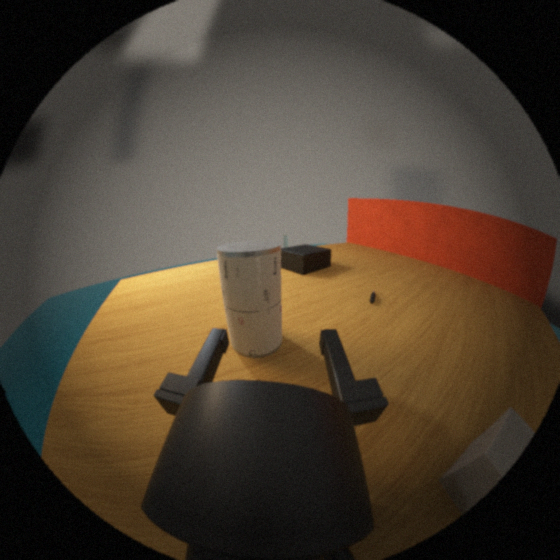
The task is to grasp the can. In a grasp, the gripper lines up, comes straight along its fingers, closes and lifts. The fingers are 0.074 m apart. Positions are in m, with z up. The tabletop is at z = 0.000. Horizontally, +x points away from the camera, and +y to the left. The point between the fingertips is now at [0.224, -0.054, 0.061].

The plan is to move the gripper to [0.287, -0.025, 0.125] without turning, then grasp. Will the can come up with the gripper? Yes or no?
Yes

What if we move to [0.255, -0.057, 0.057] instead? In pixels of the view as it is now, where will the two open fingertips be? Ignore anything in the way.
[239, 320] and [316, 320]

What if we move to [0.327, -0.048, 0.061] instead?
[243, 287] and [300, 287]

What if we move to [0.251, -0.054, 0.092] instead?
[230, 289] and [316, 288]

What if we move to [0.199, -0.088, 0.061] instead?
[268, 359] and [370, 354]
